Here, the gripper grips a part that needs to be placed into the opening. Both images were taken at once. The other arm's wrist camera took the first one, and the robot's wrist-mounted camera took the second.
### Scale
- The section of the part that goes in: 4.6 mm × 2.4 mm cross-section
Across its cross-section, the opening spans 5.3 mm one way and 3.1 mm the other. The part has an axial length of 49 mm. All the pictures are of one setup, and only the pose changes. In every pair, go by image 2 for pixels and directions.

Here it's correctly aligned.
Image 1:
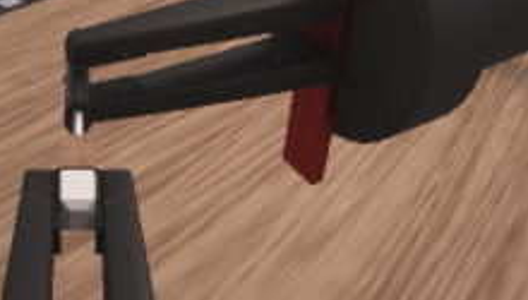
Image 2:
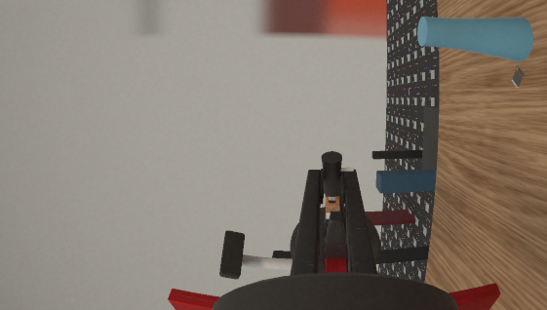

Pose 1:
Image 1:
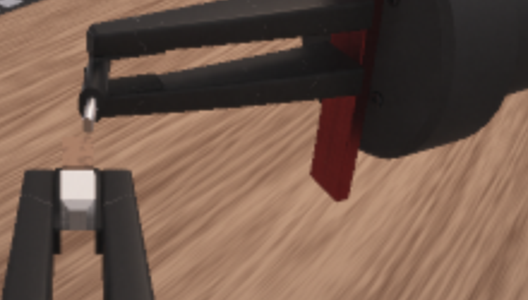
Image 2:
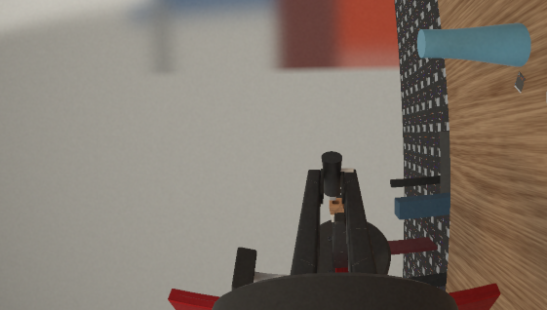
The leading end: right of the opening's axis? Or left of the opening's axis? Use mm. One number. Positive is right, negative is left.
-1.9
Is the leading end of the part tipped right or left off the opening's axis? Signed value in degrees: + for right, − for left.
-3
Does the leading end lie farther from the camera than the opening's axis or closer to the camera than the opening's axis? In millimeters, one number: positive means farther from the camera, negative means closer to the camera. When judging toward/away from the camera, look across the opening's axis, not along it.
-2.2
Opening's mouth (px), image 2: (336, 202)
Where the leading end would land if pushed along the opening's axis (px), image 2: (333, 205)

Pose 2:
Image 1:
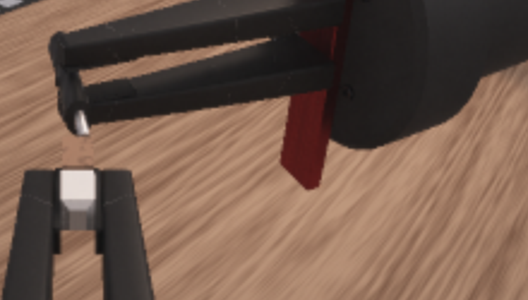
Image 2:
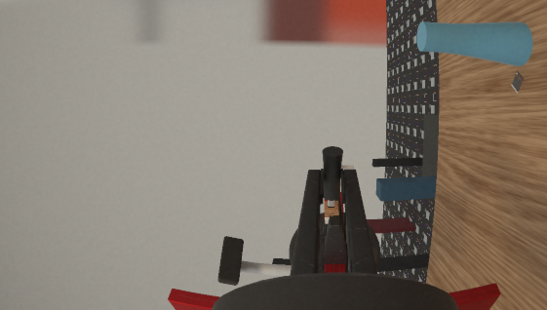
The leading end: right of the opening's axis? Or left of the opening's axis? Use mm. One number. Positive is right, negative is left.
-0.1
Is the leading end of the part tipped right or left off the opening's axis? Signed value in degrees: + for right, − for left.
-2
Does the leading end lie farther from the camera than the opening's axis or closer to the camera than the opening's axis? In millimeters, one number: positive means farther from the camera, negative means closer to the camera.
-1.7
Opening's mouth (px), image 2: (331, 205)
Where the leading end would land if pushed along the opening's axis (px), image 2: (331, 208)
